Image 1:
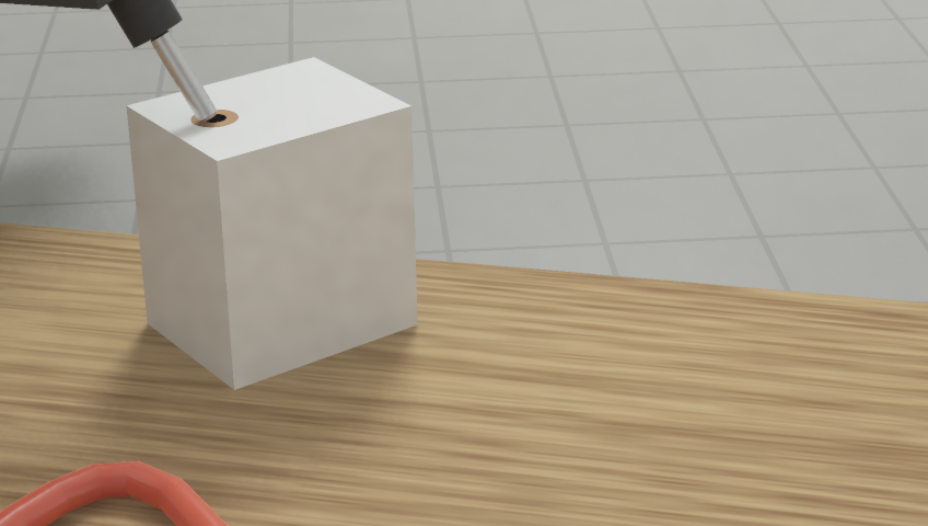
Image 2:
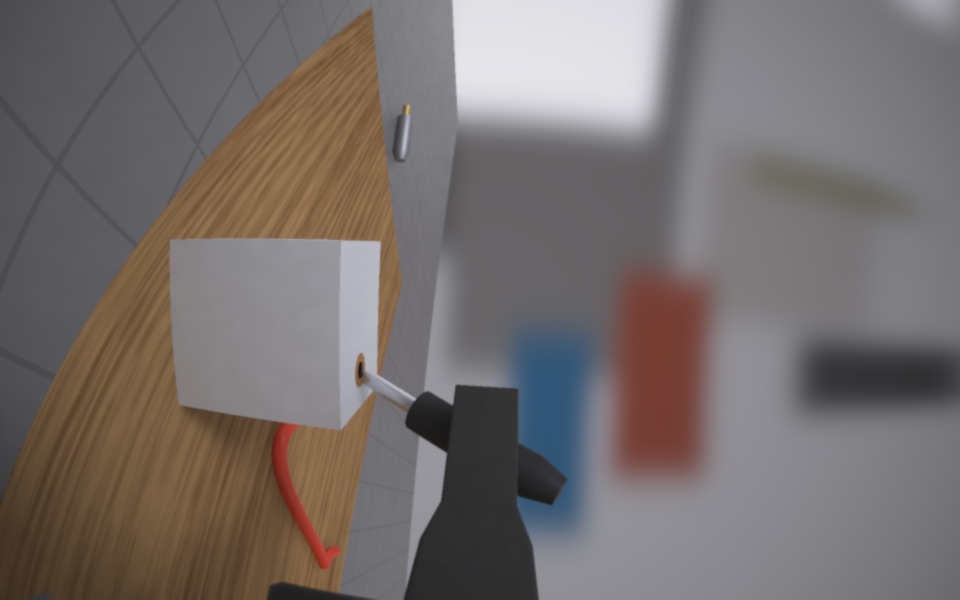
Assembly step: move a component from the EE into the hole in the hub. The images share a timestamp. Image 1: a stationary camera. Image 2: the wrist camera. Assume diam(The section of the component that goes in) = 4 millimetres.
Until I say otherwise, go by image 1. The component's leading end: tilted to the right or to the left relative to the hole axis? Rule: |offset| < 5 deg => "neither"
Right
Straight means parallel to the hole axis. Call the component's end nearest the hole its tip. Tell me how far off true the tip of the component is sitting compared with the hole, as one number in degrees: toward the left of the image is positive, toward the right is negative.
-27°
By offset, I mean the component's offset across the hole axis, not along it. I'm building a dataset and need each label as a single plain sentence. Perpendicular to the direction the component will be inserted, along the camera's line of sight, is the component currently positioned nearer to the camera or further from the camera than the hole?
It is positioned nearer to the camera.
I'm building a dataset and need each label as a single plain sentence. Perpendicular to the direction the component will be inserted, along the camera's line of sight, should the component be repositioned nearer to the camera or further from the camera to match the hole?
It should be repositioned further from the camera.
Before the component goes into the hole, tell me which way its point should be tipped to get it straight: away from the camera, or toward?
Away
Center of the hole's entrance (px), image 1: [214, 118]
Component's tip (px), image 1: [209, 118]
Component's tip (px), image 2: [364, 375]
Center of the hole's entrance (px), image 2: [360, 370]
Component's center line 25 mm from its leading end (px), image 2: [442, 424]
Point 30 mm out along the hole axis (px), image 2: [478, 379]
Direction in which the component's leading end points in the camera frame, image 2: [-0.83, -0.40, 0.38]
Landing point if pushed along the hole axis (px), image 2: [361, 375]
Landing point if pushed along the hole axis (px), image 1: [209, 122]
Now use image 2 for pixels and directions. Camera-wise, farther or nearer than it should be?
Farther
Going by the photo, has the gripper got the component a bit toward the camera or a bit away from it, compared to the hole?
A bit away from the camera, 1.7 mm.
